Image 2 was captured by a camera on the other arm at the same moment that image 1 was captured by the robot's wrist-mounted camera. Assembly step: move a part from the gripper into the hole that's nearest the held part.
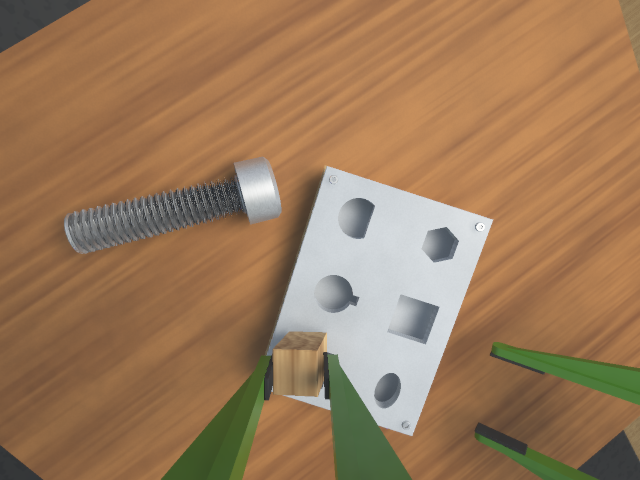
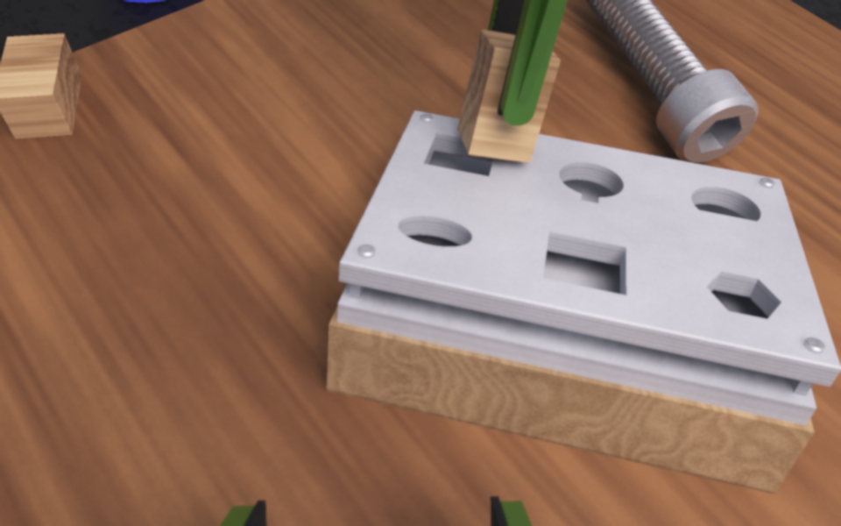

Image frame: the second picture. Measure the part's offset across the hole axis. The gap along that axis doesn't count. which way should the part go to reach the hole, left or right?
left
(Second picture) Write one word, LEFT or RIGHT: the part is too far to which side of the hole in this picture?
RIGHT
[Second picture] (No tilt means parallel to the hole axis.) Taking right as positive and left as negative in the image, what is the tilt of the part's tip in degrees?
-5°
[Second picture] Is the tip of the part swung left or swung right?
It's swung left.
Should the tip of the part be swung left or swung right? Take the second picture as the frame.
It should be swung right.
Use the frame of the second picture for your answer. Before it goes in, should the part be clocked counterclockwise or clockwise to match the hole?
clockwise
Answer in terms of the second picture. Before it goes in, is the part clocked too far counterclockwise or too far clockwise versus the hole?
counterclockwise
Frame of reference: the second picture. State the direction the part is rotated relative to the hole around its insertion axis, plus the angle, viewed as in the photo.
counterclockwise, 19°
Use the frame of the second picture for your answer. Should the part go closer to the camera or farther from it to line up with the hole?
Closer
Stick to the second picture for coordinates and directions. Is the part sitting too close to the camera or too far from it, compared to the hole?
Too far
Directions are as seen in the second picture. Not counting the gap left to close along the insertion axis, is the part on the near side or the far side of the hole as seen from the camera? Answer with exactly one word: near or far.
far
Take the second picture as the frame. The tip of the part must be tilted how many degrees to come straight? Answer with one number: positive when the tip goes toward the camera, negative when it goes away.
-8°
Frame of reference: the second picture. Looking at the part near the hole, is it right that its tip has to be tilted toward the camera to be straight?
No
